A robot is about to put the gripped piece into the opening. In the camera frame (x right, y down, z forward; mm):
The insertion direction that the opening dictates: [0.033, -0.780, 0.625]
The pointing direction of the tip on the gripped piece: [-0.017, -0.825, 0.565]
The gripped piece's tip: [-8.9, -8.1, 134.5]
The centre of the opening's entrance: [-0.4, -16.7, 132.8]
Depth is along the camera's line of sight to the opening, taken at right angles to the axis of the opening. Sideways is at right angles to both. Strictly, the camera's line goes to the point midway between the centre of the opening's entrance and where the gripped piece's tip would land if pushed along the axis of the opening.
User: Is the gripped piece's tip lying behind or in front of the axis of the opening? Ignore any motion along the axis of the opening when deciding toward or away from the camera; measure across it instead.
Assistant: behind

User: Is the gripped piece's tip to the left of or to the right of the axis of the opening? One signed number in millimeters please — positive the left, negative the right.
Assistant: +8

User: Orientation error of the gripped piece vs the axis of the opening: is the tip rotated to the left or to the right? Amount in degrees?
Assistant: left, 3.2°

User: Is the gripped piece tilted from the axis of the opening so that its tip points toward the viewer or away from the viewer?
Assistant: toward
